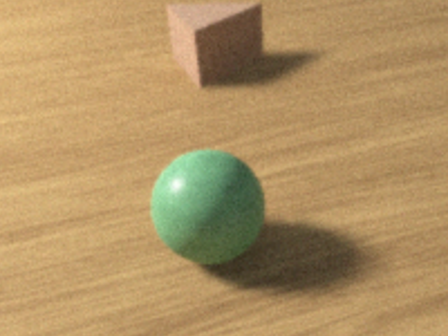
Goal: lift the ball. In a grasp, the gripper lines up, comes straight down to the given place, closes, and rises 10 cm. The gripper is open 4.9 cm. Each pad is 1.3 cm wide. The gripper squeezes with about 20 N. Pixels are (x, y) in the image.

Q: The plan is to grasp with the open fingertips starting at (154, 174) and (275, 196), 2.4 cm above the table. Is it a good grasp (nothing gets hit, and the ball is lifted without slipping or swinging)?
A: Yes
